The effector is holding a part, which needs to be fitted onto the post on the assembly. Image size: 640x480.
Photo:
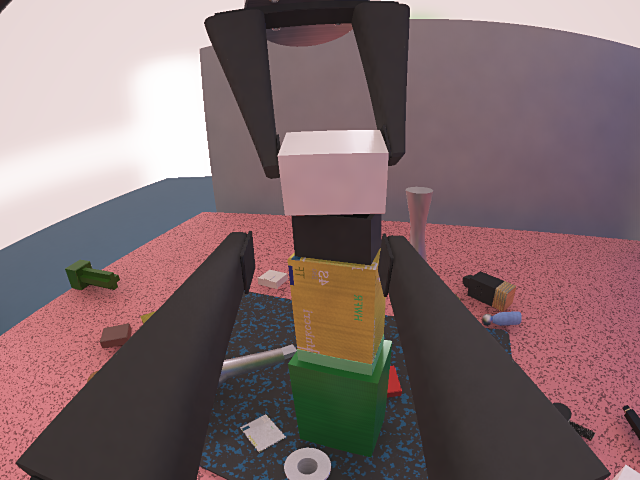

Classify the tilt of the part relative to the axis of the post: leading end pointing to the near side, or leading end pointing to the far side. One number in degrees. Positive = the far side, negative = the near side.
+14.8

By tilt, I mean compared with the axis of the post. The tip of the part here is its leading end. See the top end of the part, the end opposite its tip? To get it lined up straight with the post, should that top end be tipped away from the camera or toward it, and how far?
Away from the camera, 14.8 degrees.

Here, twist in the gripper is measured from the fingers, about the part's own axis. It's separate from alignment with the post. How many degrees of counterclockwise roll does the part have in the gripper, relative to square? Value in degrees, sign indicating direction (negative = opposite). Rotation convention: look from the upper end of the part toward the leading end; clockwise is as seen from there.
-10.2

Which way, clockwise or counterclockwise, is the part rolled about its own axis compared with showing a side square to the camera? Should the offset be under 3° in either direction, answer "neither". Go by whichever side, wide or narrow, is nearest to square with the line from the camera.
neither

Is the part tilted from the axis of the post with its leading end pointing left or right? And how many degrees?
Left, 0.6°

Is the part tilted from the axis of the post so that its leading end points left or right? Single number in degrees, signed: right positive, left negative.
-0.6

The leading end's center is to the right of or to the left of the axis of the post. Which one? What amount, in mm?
Left, 1.0 mm

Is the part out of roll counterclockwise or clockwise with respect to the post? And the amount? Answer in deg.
Counterclockwise, 18.5°

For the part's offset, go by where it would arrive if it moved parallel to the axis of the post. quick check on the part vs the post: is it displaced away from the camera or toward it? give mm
toward the camera, 3.6 mm

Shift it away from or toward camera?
Away

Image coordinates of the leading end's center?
(334, 198)

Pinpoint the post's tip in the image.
(337, 209)

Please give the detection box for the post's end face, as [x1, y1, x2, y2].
[291, 200, 381, 219]

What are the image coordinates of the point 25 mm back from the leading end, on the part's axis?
(333, 144)

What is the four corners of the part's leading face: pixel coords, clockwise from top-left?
(291, 185), (378, 183), (385, 214), (285, 216)

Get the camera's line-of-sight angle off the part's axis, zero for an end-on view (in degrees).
59.9°

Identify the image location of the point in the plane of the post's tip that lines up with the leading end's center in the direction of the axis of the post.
(335, 211)
